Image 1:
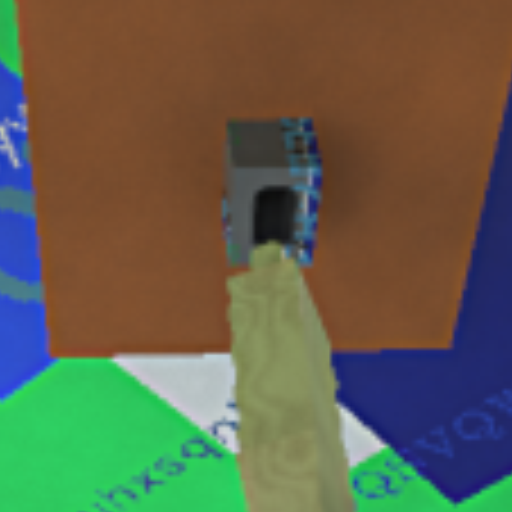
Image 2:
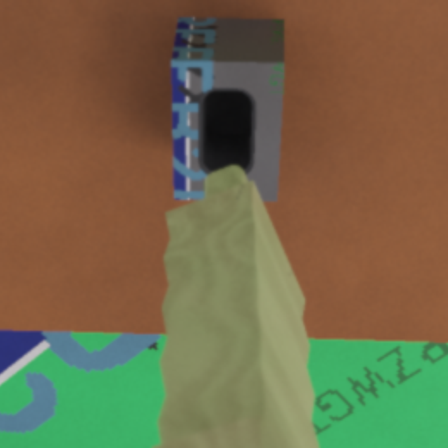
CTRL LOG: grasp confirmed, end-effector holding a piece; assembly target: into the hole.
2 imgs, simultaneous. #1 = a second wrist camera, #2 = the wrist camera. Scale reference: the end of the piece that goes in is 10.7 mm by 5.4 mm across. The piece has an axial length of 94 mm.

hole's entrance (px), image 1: [274, 218]
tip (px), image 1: [274, 268]
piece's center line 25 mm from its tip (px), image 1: [285, 363]
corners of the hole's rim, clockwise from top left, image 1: [256, 189], [296, 188], [291, 246], [252, 247]
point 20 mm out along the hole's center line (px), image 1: [287, 291]
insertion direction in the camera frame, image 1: [-0.09, -0.76, 0.64]
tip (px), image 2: [235, 201]
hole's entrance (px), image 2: [226, 134]
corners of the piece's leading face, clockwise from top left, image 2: [202, 176], [239, 162], [267, 225], [231, 237]
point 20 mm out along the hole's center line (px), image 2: [221, 206]
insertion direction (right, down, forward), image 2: [0.05, -0.70, 0.71]
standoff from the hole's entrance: 15.8 mm
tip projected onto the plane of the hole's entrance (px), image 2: [238, 144]
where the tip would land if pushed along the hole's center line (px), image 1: [265, 211]

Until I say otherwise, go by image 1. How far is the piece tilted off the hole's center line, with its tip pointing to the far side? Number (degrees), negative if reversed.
4

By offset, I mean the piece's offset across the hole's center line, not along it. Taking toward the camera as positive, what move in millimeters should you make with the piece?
-1.8 mm

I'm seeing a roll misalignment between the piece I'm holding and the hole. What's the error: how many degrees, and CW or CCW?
23° CCW

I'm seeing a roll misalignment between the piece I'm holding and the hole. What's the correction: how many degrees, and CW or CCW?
23° CW

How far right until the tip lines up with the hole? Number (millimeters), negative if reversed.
1.3

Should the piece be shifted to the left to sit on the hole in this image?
No

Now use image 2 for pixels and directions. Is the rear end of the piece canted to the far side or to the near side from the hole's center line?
far side

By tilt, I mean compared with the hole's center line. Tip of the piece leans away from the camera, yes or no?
No
